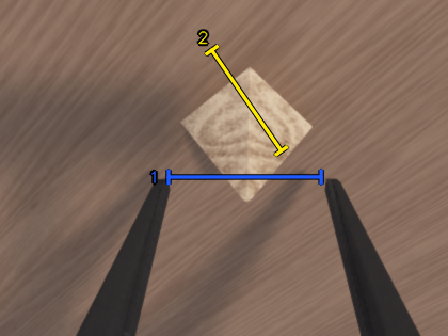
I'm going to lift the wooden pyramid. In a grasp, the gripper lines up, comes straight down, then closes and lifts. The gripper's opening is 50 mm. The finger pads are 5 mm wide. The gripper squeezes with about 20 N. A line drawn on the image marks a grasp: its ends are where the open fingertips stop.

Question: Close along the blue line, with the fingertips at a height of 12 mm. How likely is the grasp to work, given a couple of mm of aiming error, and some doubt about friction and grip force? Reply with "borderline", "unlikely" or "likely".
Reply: unlikely
